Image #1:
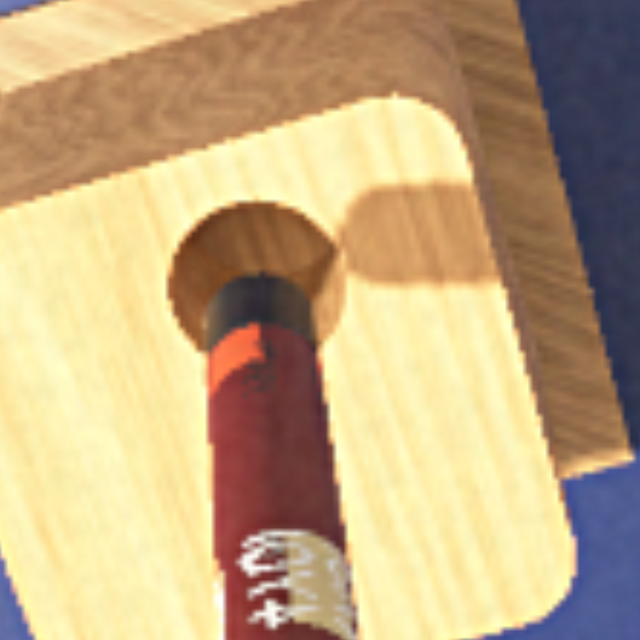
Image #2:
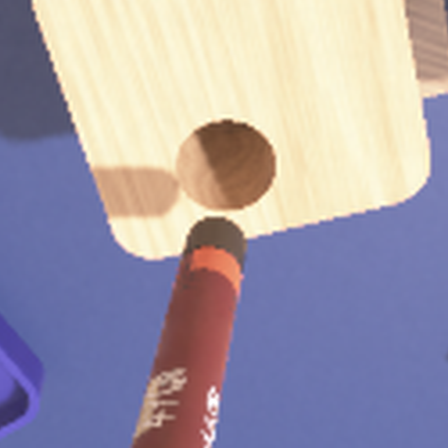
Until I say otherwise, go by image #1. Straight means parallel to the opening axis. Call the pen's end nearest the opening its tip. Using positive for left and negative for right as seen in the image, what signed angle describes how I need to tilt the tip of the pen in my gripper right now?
-5°

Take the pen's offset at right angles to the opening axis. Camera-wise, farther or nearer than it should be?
Nearer

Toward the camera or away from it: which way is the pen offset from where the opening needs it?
Toward

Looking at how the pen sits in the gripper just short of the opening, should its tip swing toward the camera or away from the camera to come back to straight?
Its tip should swing 4° away from the camera.

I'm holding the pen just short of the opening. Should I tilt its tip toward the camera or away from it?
Away from the camera.
